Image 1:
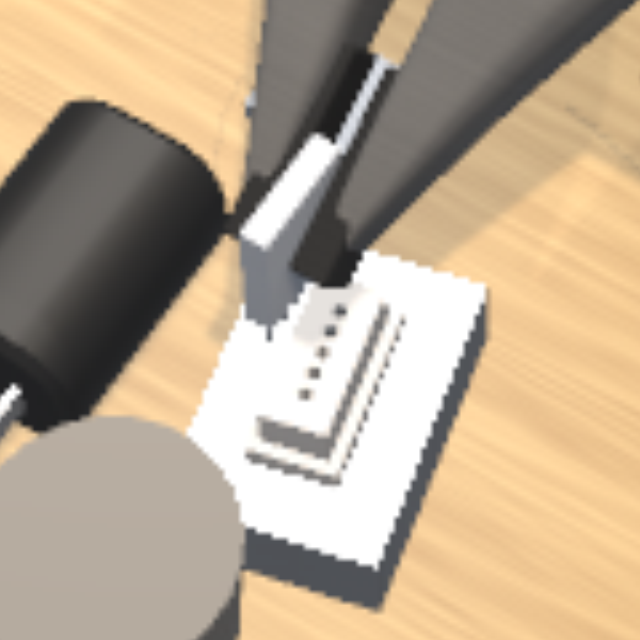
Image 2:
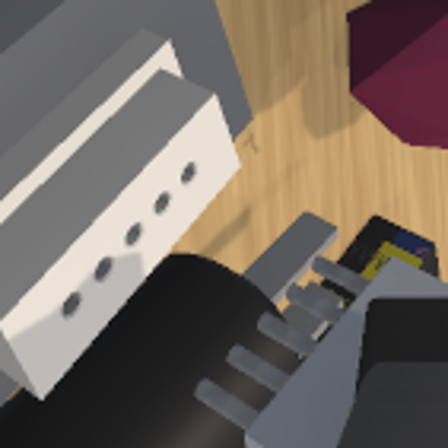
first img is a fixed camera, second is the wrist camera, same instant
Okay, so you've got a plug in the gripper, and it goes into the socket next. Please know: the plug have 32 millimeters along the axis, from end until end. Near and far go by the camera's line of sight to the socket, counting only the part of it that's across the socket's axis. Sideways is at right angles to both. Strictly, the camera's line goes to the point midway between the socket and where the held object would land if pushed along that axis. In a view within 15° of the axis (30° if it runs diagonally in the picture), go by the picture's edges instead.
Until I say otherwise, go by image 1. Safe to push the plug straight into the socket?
Not yet. Roll the plug 13 deg counterclockwise, as seen from its tail end. Move the plug 0.0029 m right and 0.0010 m to the near side. Then push it straight in.
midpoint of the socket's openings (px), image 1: (322, 352)
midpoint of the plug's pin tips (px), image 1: (297, 300)
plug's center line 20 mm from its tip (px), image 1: (293, 232)
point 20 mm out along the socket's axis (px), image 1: (315, 285)
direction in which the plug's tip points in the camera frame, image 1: [-0.05, 0.63, 0.78]
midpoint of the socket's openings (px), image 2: (135, 235)
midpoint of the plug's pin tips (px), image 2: (263, 321)
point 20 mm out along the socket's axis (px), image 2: (300, 332)
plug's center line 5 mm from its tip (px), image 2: (307, 346)
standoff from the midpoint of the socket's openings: 0.0146 m
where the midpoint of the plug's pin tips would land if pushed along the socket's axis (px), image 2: (147, 252)
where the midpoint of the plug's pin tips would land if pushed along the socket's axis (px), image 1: (302, 348)
